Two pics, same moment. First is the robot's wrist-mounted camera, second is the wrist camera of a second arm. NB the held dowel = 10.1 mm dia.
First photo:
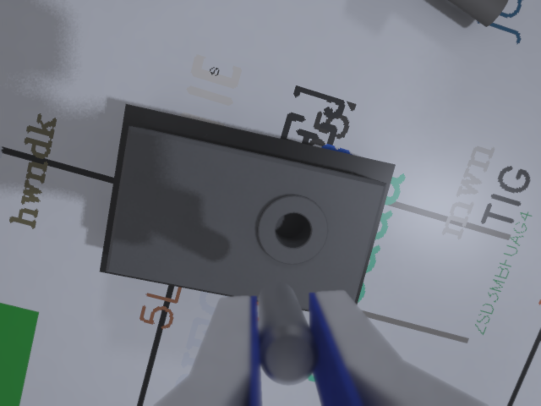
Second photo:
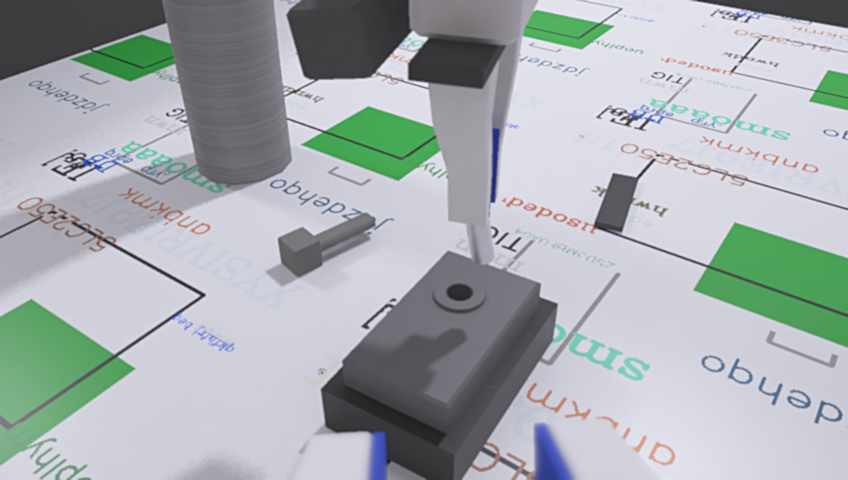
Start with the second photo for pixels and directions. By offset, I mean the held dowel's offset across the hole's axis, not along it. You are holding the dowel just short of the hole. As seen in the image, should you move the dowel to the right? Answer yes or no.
No
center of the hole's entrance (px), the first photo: (293, 230)
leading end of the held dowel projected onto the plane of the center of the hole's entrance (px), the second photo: (480, 307)
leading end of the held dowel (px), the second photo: (483, 259)
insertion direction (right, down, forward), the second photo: [0.00, 0.81, 0.59]
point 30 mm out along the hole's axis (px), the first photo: (306, 259)
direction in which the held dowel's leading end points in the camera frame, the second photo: [0.17, 0.82, 0.55]
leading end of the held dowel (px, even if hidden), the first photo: (276, 299)
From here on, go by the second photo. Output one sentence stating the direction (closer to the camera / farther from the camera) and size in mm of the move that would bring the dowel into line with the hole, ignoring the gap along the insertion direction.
Move it 10.2 mm farther from the camera.
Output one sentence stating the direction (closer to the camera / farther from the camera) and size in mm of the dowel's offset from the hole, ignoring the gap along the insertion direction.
The dowel is 10.2 mm closer to the camera.
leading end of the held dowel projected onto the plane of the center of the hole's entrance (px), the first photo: (271, 265)
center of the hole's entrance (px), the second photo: (459, 291)
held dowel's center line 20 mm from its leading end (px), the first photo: (282, 323)
